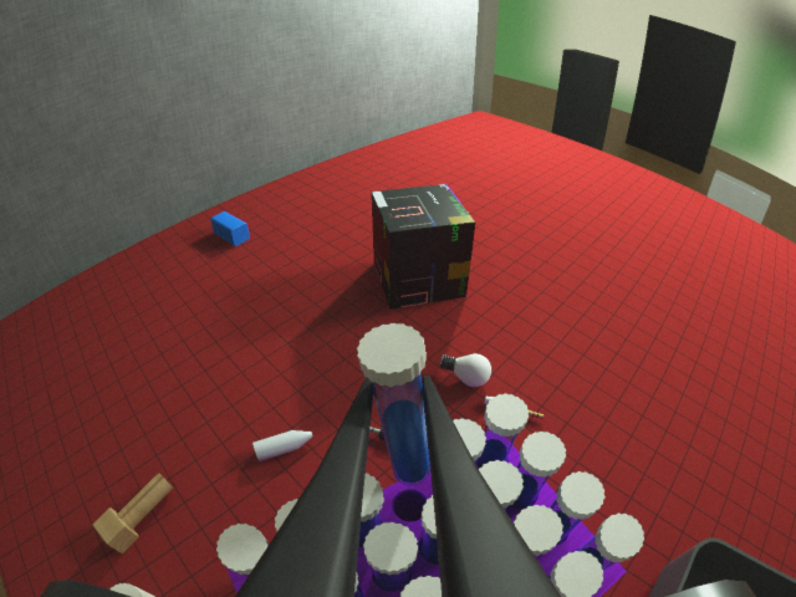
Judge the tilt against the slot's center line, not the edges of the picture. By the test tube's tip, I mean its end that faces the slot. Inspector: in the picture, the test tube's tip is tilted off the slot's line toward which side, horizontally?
Right

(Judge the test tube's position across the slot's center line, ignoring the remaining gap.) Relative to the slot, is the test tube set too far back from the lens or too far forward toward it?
Too far back from the lens, 4.0 mm.

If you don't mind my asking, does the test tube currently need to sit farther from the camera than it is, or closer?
closer
